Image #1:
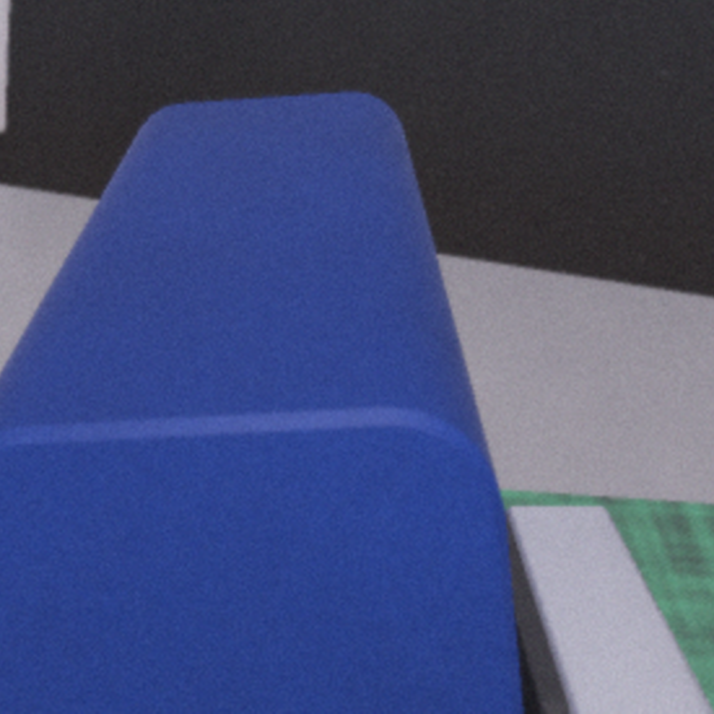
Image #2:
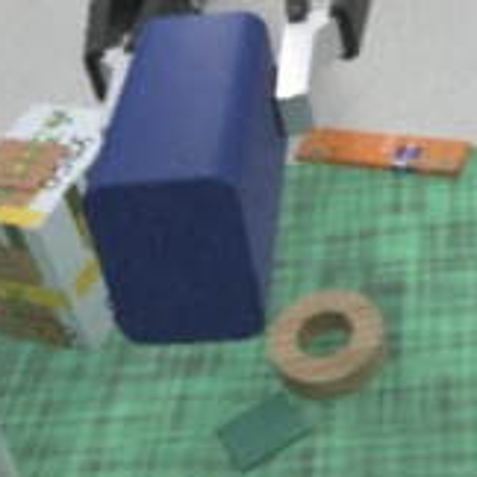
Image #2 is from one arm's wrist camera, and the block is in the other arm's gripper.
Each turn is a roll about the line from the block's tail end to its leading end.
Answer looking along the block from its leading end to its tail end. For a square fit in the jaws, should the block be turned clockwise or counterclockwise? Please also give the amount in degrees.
5° counterclockwise
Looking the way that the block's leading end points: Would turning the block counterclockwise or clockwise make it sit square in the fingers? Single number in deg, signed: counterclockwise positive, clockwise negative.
-5
